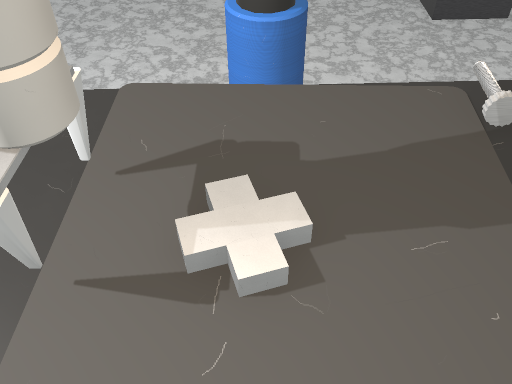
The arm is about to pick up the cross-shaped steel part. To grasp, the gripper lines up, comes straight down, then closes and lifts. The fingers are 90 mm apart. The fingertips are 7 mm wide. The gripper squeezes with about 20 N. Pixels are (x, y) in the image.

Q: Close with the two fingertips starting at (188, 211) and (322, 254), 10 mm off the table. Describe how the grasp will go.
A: It's held firmly, and lifts cleanly.
